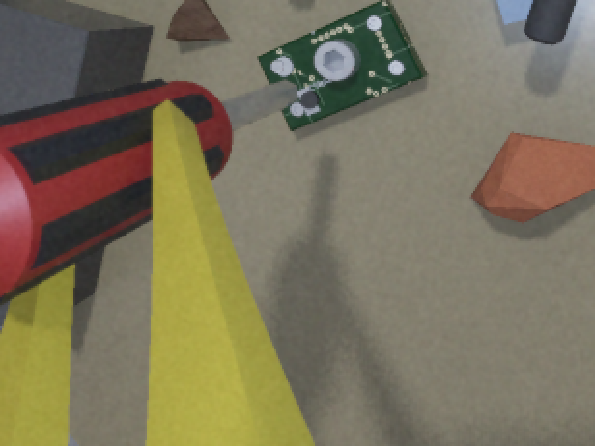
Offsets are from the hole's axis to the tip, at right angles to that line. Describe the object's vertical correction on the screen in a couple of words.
Move it up

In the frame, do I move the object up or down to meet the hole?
up

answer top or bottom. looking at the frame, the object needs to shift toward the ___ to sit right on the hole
top

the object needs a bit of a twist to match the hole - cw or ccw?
cw

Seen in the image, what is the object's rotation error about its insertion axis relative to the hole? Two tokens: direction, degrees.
anticlockwise 11

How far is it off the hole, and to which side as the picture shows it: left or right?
1.6 mm to the left
